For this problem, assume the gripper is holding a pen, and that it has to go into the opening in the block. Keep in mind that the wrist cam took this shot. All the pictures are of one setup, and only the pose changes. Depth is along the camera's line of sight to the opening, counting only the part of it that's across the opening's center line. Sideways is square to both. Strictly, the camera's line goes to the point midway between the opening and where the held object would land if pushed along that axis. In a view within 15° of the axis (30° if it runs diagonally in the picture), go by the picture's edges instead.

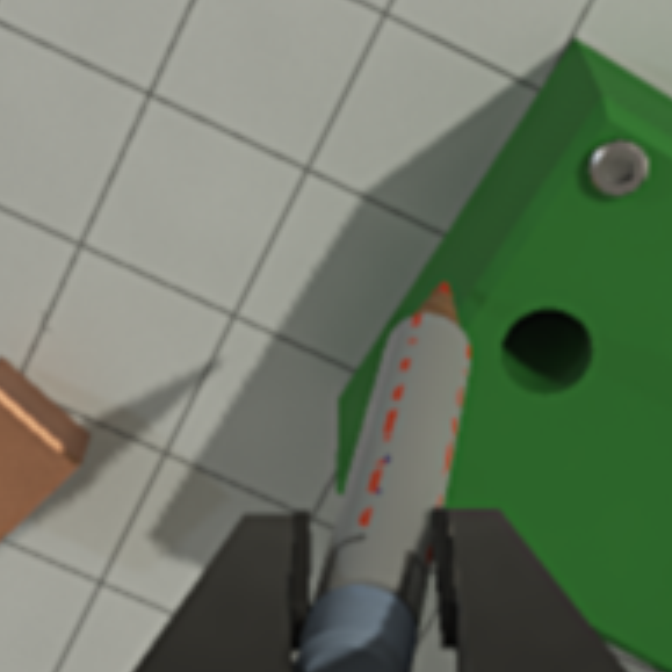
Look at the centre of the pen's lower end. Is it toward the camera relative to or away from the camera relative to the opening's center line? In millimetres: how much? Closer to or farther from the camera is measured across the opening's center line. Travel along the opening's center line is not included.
10.4 mm toward
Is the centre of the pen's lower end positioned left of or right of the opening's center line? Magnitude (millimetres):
10.0 mm left
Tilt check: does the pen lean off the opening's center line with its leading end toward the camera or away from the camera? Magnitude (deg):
0°
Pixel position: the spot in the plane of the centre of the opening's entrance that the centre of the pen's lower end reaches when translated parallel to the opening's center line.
x=444, y=285
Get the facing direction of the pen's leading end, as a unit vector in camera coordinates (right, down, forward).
[0.14, -0.43, 0.89]
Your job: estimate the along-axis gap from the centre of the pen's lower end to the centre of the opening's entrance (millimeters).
0.2

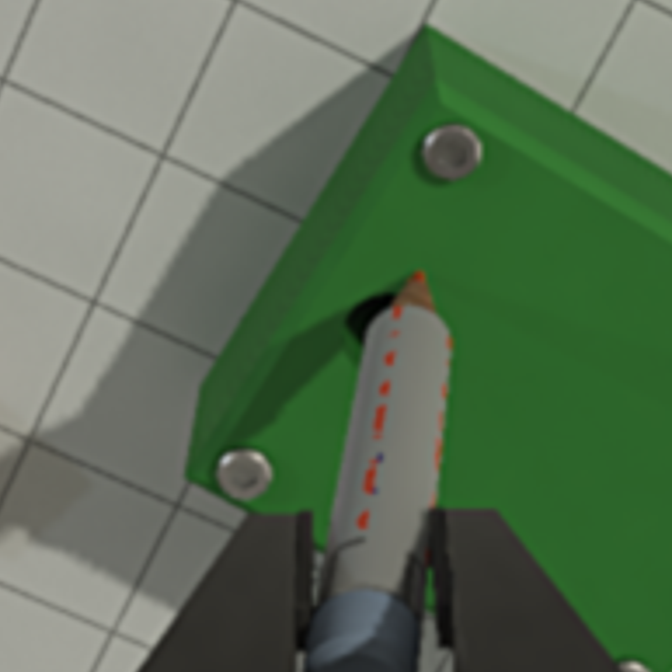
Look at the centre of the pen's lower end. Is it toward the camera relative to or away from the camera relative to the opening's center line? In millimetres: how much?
7.3 mm toward
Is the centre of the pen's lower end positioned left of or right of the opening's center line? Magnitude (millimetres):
4.1 mm right
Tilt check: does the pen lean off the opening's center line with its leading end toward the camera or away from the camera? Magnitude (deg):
2° toward
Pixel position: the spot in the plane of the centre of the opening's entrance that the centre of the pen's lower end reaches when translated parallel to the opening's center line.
x=418, y=273
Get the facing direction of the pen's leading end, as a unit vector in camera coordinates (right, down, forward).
[0.10, -0.45, 0.89]
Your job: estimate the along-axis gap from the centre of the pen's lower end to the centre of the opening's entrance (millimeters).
0.2

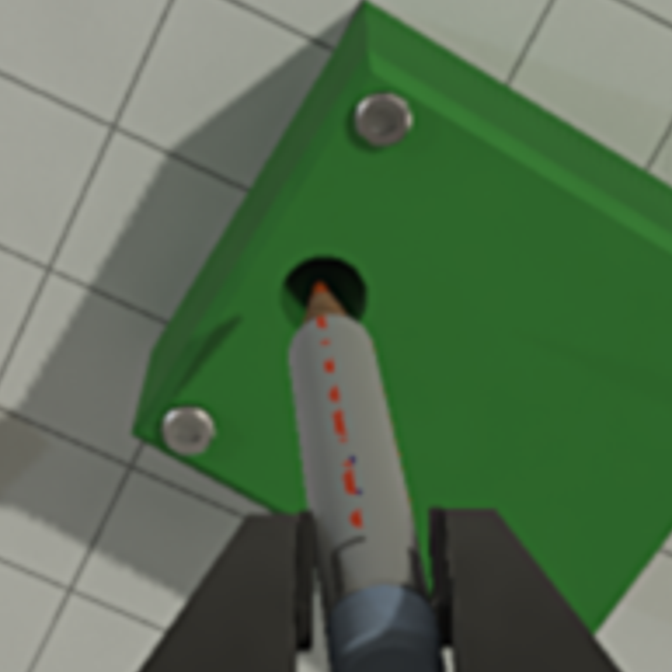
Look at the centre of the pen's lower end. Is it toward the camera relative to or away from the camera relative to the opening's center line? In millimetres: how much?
5.2 mm toward
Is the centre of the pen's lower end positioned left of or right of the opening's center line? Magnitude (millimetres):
0.6 mm left
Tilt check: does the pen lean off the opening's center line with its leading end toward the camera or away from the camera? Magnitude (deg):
1° toward
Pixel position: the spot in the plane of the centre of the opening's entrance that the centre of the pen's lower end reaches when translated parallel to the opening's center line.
x=320, y=256
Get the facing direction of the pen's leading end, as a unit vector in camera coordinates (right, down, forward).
[-0.06, -0.43, 0.90]
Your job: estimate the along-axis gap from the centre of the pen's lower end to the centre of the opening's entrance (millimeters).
11.5

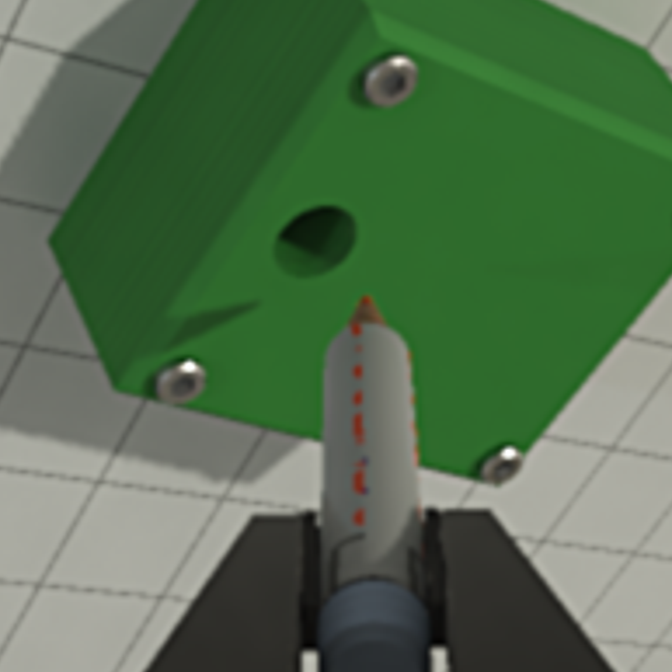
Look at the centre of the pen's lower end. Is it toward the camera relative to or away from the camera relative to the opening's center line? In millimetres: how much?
1.6 mm away
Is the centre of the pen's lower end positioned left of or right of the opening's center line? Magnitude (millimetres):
1.7 mm right
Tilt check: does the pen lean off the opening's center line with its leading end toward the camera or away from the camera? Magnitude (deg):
30° away
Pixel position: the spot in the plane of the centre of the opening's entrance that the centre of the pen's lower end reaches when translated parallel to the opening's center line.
x=332, y=243
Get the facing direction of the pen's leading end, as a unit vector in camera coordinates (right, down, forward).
[0.02, -0.41, 0.91]
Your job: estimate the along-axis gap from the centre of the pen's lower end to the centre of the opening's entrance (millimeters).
10.5

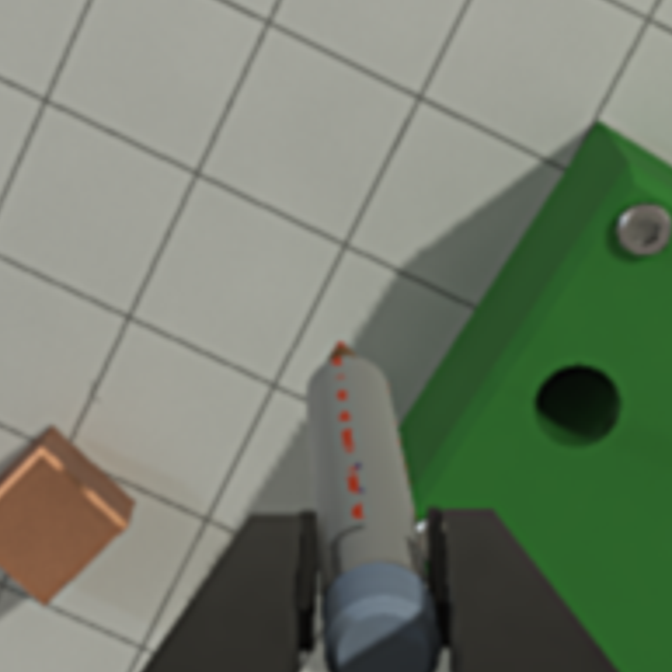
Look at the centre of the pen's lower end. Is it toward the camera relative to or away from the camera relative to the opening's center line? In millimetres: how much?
16.4 mm toward
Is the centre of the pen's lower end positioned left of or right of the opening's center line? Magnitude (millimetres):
26.1 mm left
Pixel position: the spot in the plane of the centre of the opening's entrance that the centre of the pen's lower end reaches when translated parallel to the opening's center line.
x=340, y=322
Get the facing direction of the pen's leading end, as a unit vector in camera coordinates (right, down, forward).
[-0.02, -0.33, 0.95]
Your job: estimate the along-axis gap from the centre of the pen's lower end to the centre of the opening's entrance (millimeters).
10.0

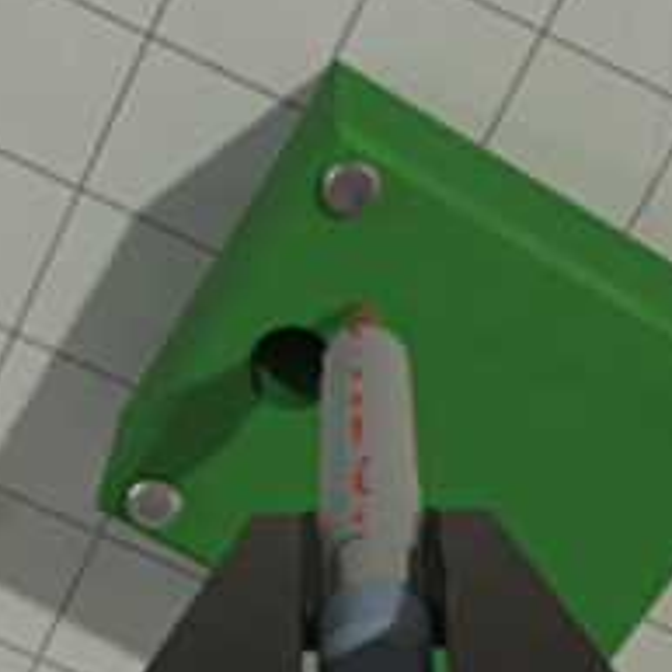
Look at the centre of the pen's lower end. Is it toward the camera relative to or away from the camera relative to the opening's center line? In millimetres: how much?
8.9 mm toward
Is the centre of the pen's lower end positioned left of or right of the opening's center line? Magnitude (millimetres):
8.0 mm right
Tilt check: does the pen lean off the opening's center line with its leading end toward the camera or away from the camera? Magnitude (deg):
0°
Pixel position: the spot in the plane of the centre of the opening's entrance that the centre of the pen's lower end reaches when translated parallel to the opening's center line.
x=363, y=298
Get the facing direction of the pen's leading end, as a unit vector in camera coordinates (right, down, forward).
[0.02, -0.40, 0.92]
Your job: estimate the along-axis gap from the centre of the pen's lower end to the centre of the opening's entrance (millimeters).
1.6
